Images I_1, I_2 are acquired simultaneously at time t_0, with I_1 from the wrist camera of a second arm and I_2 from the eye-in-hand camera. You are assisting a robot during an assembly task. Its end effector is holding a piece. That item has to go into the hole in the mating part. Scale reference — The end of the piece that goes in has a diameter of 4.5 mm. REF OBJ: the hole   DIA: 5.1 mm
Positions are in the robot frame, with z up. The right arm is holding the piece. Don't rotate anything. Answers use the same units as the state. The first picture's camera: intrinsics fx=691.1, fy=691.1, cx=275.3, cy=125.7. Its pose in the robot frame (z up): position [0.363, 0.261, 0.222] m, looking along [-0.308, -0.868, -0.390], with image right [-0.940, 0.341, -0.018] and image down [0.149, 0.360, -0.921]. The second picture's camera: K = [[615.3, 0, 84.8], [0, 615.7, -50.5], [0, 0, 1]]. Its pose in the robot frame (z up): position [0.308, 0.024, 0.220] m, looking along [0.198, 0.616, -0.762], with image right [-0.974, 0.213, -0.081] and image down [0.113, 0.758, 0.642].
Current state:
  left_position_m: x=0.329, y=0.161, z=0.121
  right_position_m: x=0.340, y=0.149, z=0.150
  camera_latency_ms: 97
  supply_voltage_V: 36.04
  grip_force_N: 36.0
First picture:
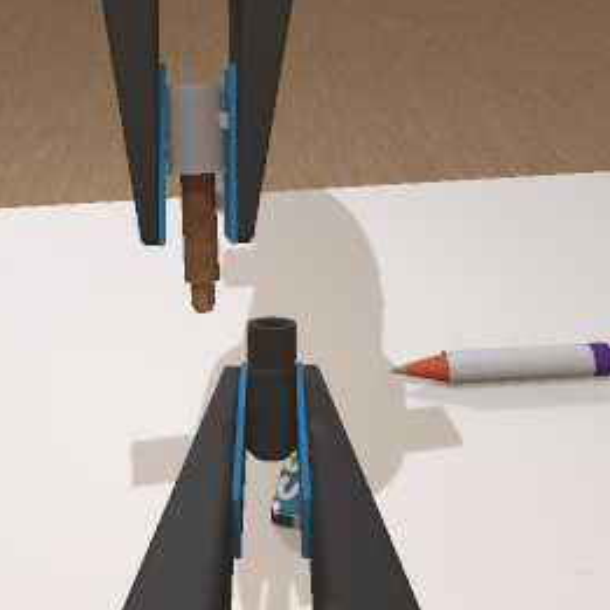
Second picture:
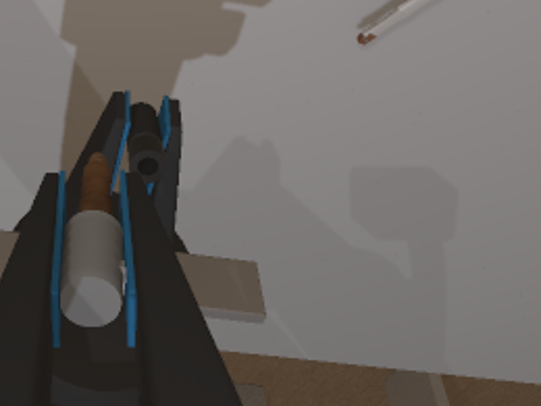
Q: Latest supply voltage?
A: 36.04 V
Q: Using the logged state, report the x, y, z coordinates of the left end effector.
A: x=0.329, y=0.161, z=0.121
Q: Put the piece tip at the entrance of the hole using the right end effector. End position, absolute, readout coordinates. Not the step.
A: x=0.329, y=0.156, z=0.149
